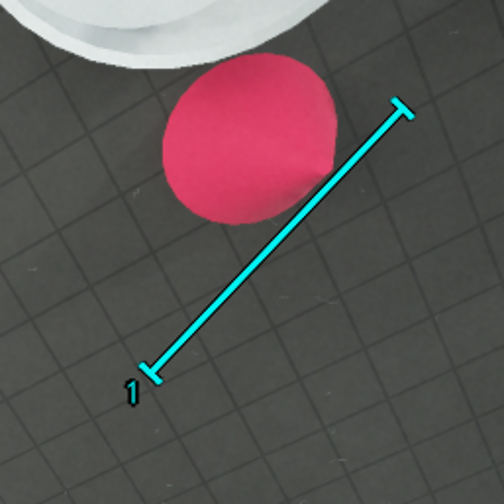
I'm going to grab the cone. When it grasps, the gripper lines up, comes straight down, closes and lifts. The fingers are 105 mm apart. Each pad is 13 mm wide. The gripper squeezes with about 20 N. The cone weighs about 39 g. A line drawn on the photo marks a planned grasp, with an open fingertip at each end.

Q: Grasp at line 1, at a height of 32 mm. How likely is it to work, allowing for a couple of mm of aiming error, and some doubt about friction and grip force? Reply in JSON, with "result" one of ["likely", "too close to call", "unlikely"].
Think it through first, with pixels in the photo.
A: Open fingertips: [150, 373] and [402, 108]
Way in: clear.
The fingers overlap it by 6 mm from their tips.
They only catch its edge, so the first finger pushes it aside.
Answer: {"result": "unlikely"}
